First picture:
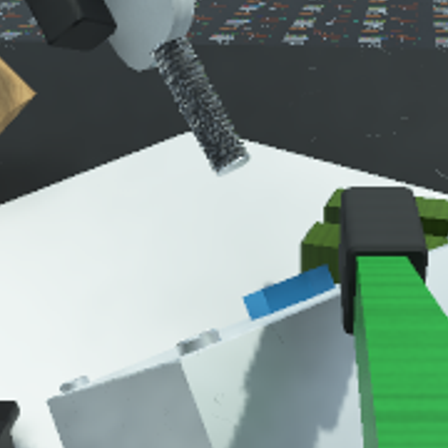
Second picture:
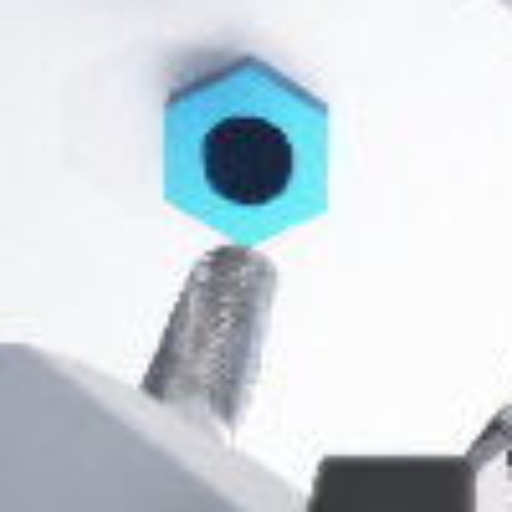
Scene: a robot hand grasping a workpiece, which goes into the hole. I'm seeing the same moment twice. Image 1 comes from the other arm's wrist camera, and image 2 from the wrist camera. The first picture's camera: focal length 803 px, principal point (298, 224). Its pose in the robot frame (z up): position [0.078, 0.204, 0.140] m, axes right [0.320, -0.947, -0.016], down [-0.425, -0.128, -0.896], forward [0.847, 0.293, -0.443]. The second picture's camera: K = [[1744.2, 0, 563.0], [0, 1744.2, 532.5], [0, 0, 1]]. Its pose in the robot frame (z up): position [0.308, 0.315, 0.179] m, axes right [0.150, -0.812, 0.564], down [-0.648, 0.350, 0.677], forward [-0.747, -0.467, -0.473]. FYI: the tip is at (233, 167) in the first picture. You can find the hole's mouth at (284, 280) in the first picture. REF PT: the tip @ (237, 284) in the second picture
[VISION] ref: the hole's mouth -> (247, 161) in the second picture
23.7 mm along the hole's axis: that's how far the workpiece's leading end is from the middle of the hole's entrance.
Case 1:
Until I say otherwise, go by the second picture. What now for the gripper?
Tilt the workpiece's back end 6 degrees right and 4 degrees toward the camera, pivoting on its tip. Shift the workpiece 0.6 mm left and 2.7 mm toward the camera. Then push it straight in.
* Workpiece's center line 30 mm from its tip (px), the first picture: (161, 32)
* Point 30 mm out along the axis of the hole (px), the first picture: (228, 137)
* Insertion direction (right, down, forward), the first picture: [0.36, 0.93, -0.07]
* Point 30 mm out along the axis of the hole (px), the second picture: (230, 281)
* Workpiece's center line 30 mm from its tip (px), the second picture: (167, 469)
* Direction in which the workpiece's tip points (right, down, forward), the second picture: [0.00, -0.54, 0.84]
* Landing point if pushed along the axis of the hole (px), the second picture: (249, 189)
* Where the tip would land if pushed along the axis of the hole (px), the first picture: (278, 282)
